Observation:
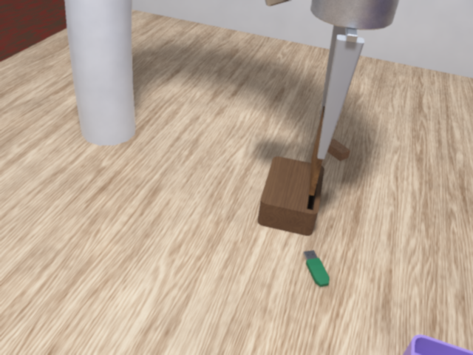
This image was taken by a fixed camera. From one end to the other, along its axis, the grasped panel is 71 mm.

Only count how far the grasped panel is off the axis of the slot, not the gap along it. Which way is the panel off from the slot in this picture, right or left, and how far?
Left, 4.3 mm
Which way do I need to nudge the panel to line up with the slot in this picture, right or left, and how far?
Right, 4.3 mm
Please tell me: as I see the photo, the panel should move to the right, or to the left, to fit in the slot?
To the right
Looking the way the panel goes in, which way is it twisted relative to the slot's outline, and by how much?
Counterclockwise, 3.7°
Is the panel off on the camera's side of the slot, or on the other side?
the other side
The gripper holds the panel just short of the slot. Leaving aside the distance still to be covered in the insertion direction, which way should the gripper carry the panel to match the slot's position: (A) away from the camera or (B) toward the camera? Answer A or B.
B
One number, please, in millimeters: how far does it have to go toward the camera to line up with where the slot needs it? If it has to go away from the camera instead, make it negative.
+5.2 mm
